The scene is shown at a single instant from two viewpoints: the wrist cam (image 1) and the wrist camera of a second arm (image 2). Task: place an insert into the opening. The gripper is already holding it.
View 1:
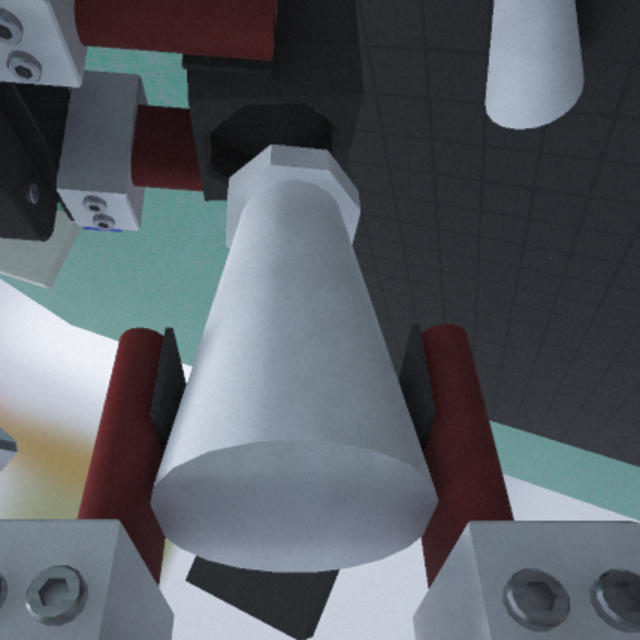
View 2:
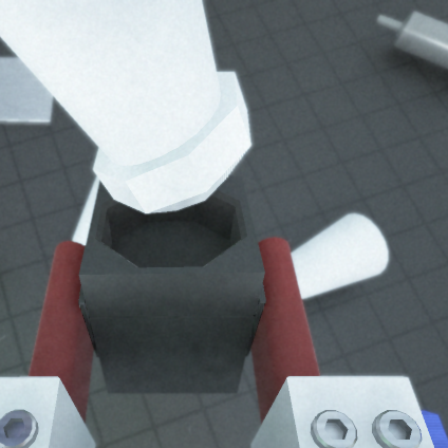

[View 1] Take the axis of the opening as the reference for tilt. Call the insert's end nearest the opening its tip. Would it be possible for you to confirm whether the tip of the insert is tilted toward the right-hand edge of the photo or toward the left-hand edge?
It is tilted toward the right-hand edge.

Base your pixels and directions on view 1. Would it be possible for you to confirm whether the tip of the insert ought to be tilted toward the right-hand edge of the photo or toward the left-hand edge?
It ought to be tilted toward the left-hand edge.

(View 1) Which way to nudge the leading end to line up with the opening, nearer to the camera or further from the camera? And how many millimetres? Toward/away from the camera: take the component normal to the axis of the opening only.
Nearer, 4.3 mm

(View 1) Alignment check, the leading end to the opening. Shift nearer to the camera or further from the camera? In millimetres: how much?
Nearer, 4.3 mm

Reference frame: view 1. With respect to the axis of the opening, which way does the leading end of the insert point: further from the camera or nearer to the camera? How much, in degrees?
Further, 25°

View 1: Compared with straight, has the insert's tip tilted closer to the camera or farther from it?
Farther from the camera.

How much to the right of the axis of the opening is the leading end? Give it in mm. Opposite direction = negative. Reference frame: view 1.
3.1

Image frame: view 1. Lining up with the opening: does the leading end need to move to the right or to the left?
Left
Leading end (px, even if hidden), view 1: (290,191)
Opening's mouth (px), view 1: (273,154)
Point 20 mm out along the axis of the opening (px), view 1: (279,243)
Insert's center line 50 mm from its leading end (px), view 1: (291,367)
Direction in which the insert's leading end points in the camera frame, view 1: [0.02, -0.82, 0.57]
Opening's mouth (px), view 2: (170,219)
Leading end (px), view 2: (191,181)
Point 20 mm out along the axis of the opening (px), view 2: (169,113)
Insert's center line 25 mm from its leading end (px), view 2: (124,50)
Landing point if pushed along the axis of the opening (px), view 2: (190,208)
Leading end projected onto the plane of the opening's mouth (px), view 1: (289,166)

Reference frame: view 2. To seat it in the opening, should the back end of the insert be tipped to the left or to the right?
right

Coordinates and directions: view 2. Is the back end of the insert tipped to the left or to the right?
left

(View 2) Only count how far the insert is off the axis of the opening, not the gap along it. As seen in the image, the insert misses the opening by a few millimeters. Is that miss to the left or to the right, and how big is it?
To the right, 4.0 mm

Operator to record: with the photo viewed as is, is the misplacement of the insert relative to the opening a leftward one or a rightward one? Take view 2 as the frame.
Rightward
